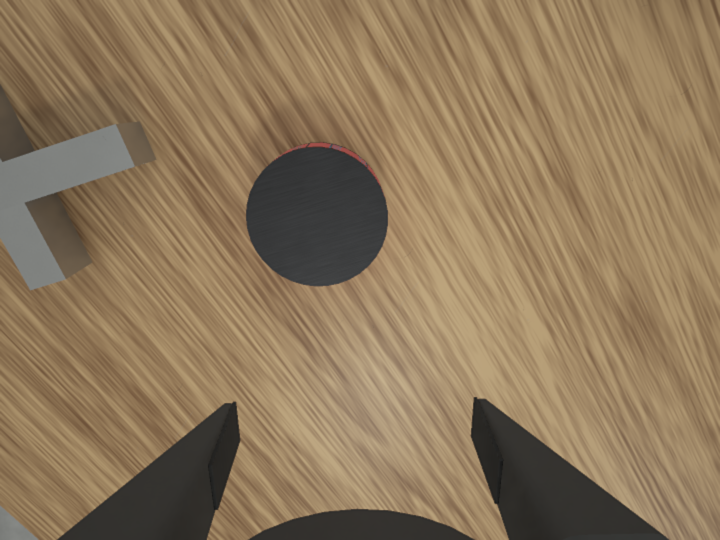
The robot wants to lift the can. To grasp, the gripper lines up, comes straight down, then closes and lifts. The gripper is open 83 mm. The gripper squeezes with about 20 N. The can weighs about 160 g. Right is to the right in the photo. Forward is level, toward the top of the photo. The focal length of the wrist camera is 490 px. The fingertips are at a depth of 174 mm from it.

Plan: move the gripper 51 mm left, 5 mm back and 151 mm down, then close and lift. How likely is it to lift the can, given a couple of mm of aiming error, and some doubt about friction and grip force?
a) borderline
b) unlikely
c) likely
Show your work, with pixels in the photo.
Open fingertips: [210, 283] and [338, 281]
Their height above the table: 24 mm
Way in: a finger hits the can at [339, 275].
Answer: b

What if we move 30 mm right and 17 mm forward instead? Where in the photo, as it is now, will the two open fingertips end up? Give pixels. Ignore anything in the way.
[321, 377] and [561, 373]

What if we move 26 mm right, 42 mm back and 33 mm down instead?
[319, 453] and [504, 450]

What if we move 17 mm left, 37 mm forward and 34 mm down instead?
[205, 289] and [415, 286]

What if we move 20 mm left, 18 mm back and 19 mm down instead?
[201, 430] and [407, 426]
